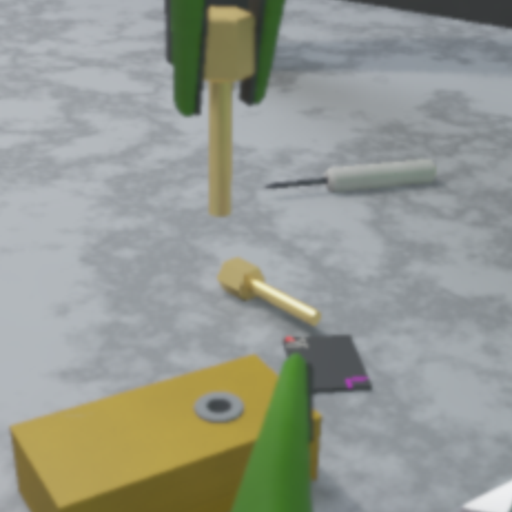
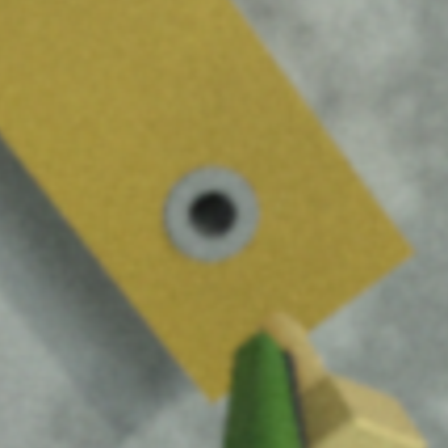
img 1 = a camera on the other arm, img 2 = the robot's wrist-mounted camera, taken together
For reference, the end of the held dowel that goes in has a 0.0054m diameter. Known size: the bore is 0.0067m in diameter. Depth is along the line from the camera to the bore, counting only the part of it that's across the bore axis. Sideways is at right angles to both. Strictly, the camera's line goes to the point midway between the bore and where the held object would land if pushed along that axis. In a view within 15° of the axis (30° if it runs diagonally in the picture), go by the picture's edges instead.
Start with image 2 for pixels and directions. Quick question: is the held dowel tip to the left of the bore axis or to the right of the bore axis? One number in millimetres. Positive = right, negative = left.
0.0
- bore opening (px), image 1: (219, 405)
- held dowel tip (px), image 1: (220, 212)
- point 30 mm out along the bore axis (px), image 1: (219, 306)
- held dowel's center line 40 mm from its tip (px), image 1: (221, 38)
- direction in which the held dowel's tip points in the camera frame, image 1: [-0.05, 0.86, 0.51]
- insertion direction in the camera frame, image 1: [-0.05, 0.86, 0.51]
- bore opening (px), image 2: (212, 215)
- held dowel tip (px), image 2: (278, 337)
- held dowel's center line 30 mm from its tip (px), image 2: (330, 433)
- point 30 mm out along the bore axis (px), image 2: (244, 275)
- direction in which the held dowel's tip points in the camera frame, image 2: [-0.11, -0.21, 0.97]
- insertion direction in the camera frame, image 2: [-0.11, -0.21, 0.97]
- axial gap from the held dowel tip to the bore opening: 55.2 mm
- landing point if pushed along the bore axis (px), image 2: (212, 215)
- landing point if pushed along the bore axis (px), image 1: (219, 405)
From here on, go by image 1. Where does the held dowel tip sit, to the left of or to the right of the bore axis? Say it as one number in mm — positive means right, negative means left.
0.0
